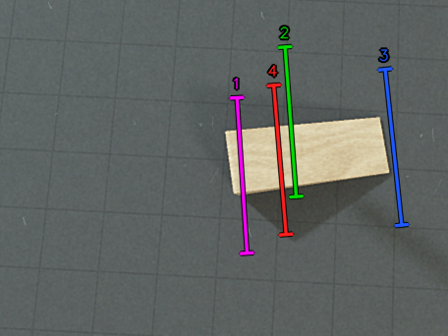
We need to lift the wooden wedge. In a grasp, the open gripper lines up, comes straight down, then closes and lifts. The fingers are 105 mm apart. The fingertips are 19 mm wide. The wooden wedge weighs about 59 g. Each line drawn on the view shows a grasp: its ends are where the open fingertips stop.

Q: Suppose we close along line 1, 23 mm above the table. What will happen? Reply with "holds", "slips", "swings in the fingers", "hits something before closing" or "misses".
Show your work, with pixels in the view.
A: Open fingertips: [236, 97] and [246, 253]
Way in: clear.
The fingers overlap it by 19 mm from their tips.
Width at the pads: 41 mm
Once gripped, the pads press on it head-on.
Weight: about 59 g
Center of mass: [288, 157], 34 mm horizontally from the middle of where it's gripped
The pads can hold that.
Answer: holds
